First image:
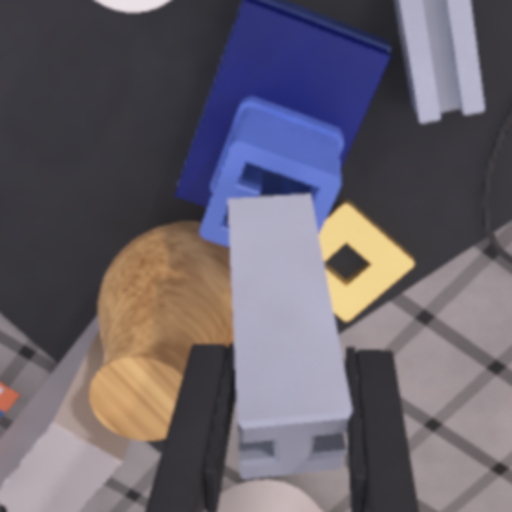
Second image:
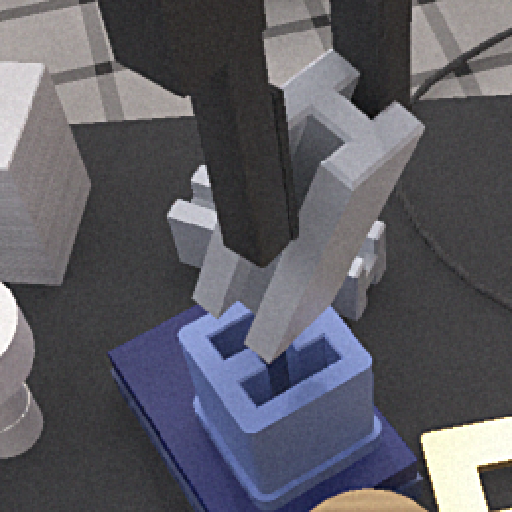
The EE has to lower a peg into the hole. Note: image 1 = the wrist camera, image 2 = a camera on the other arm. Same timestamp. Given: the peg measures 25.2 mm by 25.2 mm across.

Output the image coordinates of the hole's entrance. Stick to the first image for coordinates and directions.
(269,208)
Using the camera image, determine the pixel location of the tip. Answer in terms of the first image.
(269,223)
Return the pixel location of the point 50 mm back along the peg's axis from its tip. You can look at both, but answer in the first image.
(284,364)
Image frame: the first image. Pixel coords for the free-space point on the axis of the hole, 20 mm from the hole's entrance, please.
(264,237)
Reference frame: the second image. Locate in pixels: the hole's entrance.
(274,347)
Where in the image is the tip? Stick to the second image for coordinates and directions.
(262,304)
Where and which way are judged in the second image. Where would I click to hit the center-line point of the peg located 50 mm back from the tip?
(313,182)
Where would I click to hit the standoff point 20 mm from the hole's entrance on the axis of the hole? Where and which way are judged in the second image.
(266,303)
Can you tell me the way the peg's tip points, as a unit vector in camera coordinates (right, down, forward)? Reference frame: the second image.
[-0.31, 0.45, 0.84]
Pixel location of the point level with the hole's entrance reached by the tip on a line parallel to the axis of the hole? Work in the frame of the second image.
(268,339)
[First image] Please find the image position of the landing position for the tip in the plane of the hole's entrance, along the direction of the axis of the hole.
(272,200)
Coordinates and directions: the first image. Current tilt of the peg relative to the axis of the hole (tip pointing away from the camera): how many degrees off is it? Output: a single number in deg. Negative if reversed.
-15.9
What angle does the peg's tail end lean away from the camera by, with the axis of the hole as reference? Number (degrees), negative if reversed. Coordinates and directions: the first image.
15.9
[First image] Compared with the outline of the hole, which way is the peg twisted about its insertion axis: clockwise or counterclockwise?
It's twisted counterclockwise.
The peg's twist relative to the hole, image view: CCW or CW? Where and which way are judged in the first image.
CCW
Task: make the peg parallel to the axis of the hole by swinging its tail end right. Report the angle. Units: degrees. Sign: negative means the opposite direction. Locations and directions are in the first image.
-10.9
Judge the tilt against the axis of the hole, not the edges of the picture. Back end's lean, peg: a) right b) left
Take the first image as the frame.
a
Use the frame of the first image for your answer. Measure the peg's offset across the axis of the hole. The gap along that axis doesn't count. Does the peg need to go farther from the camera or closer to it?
Farther from the camera, by 3.1 mm.
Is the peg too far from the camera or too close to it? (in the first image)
Too close to the camera, by 3.1 mm.
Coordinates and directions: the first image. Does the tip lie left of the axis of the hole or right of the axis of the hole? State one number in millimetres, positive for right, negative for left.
0.7
